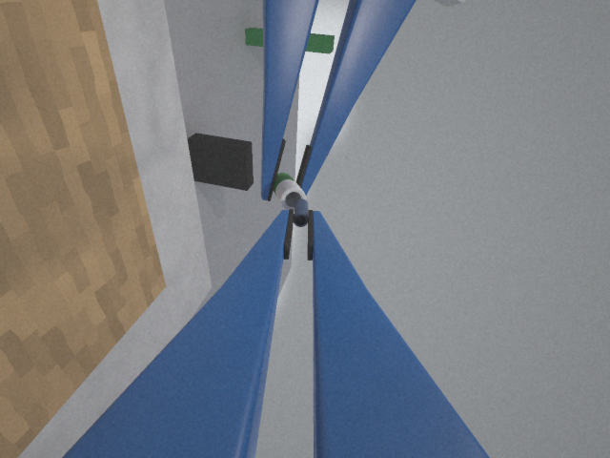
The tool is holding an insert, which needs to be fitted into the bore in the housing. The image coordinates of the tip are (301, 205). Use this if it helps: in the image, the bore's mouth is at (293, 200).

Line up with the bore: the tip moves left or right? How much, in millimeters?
left, 3.0 mm
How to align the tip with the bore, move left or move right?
left
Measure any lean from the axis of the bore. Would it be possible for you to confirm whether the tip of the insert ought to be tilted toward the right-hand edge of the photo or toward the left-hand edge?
It ought to be tilted toward the left-hand edge.
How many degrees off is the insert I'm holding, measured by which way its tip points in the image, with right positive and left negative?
16°
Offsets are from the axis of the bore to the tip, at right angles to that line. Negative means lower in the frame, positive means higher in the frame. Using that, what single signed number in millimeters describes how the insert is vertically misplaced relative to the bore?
-1.3 mm
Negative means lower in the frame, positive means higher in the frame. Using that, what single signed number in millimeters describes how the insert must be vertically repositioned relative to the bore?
+1.3 mm
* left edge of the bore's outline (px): (285, 200)
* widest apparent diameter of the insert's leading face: 14 px
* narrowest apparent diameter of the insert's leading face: 13 px
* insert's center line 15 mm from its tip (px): (300, 216)
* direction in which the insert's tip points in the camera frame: [0.02, -0.43, 0.90]
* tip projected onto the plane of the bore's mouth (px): (299, 201)
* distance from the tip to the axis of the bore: 3.3 mm
